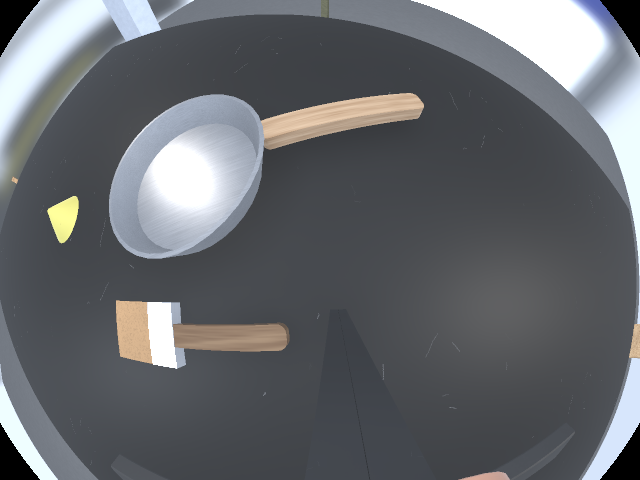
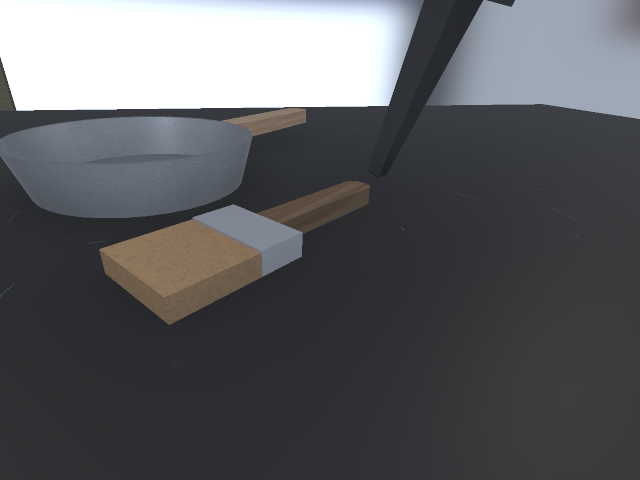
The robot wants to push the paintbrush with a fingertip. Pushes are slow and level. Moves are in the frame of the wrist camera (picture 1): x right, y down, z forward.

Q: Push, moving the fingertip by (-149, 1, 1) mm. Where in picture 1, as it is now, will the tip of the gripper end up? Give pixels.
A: (151, 303)

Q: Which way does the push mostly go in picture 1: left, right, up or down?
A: left

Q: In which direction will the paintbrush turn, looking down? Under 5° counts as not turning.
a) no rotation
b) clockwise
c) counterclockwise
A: c
